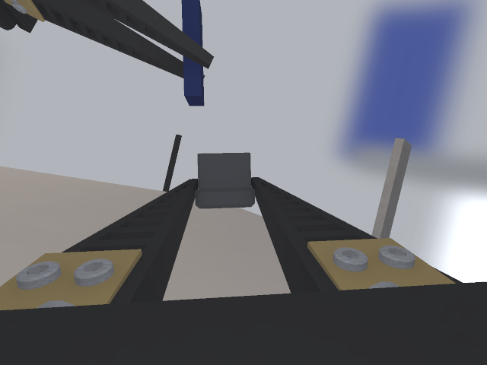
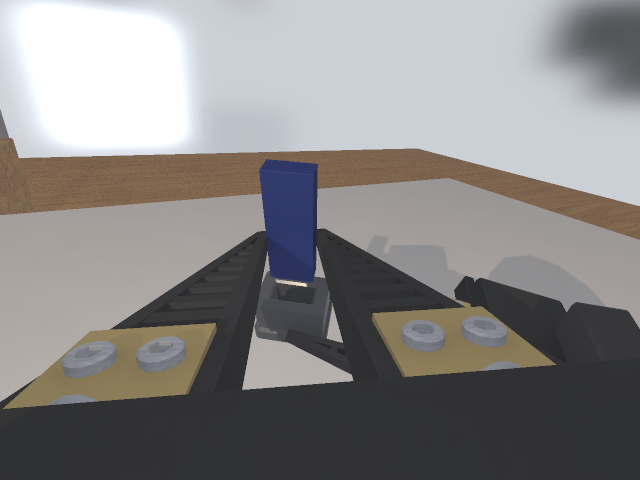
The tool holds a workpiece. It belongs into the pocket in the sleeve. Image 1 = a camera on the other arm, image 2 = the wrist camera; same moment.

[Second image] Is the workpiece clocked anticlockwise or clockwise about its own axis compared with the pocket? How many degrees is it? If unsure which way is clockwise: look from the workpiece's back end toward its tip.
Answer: 0°
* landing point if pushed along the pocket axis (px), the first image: [196, 156]
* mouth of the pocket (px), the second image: [293, 291]
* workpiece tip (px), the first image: [194, 101]
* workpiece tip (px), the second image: [293, 273]
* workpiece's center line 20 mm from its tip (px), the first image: [193, 59]
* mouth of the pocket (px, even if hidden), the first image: [224, 156]
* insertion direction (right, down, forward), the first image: [0.02, 1.00, 0.02]
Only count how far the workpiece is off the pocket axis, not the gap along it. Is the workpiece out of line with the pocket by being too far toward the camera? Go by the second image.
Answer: Yes
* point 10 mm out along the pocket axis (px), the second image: [292, 276]
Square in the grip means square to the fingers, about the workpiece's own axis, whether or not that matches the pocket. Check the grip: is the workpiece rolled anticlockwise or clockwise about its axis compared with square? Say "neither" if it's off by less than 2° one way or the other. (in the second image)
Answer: clockwise
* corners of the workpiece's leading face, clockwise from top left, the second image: [275, 264], [316, 269], [312, 283], [270, 277]
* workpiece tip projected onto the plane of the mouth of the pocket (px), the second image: [295, 315]
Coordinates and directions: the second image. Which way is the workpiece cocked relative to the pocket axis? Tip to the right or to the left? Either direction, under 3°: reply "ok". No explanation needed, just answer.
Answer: ok
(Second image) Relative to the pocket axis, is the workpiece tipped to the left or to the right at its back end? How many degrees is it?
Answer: 0°
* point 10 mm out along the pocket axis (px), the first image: [223, 136]
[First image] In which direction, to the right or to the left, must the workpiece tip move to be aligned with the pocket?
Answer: right
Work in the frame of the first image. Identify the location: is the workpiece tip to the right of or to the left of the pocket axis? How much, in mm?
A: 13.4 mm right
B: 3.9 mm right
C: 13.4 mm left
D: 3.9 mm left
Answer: C
